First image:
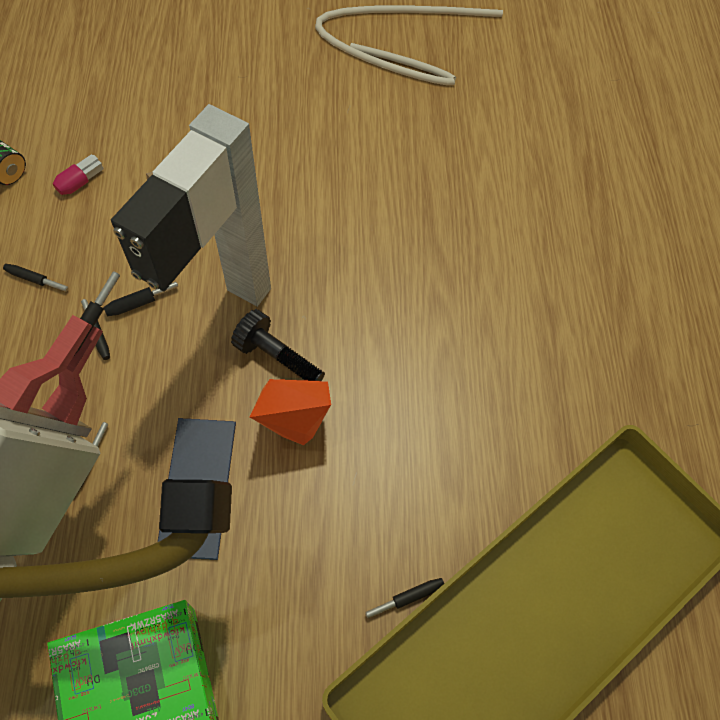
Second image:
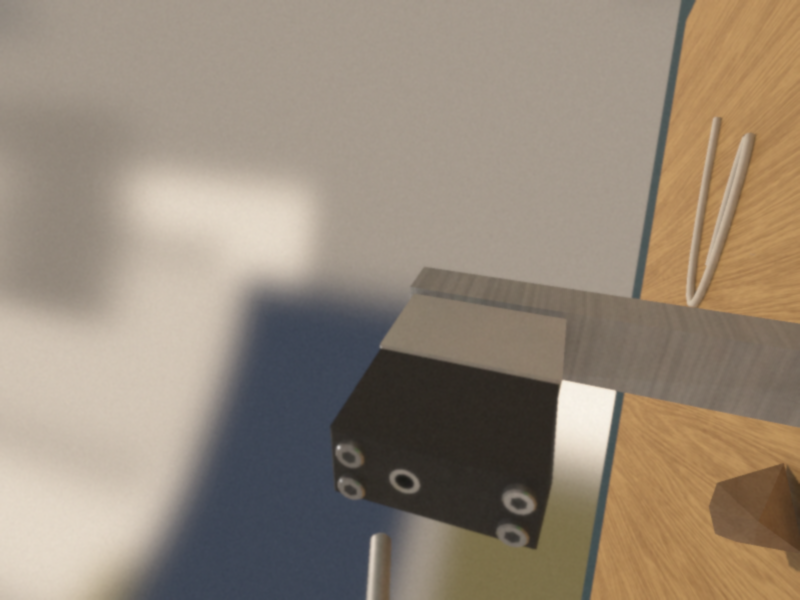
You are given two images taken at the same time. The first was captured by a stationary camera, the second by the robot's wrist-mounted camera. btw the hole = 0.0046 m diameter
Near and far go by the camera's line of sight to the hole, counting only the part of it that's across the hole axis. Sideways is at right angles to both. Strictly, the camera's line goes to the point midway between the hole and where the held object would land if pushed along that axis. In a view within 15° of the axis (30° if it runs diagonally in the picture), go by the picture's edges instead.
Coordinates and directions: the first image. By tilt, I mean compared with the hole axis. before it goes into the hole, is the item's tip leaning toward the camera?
yes
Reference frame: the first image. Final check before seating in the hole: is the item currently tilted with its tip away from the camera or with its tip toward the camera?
It is tilted with its tip 15° toward the camera.
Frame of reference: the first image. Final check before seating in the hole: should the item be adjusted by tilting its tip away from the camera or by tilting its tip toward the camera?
It should be adjusted by tilting its tip 15° away from the camera.
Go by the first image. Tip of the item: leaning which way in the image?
Left
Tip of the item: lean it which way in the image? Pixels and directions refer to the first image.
Right
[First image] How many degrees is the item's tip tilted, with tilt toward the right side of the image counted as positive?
-10°
